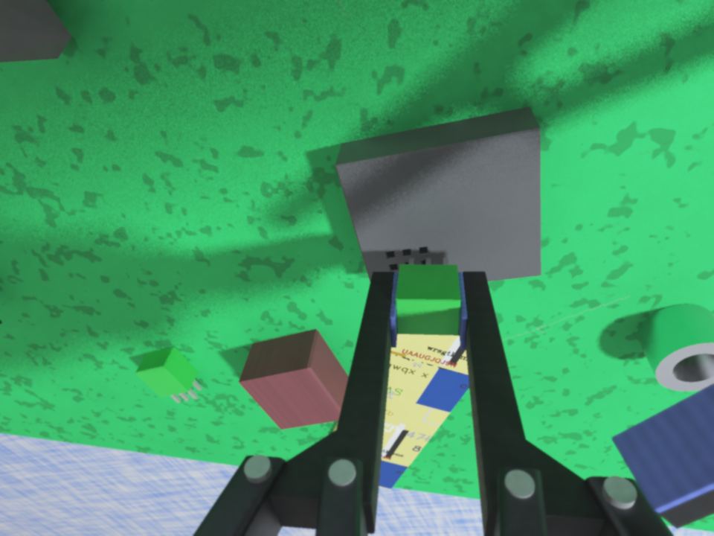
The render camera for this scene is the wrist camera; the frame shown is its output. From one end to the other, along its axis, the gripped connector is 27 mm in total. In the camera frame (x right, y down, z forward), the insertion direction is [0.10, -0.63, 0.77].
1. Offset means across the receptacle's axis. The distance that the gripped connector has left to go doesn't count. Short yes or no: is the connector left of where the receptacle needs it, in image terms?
No
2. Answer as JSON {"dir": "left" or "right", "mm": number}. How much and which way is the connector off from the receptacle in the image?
{"dir": "right", "mm": 6.2}
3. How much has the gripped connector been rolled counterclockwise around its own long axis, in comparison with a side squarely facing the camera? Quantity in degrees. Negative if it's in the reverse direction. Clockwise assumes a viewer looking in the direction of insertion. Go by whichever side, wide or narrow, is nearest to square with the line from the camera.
+1
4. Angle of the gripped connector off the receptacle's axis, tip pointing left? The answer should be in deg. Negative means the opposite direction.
-1
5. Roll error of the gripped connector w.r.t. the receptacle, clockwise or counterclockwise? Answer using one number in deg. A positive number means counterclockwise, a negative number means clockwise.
-8
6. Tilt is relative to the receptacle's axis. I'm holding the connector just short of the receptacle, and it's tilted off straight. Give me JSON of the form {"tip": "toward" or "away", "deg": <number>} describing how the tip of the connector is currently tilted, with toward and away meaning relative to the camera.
{"tip": "away", "deg": 10}
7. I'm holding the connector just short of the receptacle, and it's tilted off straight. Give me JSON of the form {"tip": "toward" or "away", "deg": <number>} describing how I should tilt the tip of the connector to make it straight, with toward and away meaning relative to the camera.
{"tip": "toward", "deg": 10}
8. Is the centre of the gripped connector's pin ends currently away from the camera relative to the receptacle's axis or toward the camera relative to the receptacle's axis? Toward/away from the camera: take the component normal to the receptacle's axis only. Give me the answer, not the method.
away
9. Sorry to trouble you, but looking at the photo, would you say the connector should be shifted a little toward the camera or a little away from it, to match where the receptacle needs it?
toward
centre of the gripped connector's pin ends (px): [428, 267]
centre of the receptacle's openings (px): [408, 259]
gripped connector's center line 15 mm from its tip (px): [428, 293]
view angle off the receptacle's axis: 38 degrees
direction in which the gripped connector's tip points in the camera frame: [0.14, -0.50, 0.86]
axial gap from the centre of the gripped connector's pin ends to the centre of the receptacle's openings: 2.5 mm
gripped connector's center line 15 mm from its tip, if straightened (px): [429, 301]
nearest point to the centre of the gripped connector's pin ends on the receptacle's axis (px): [408, 264]
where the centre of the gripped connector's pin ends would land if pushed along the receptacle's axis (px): [428, 262]
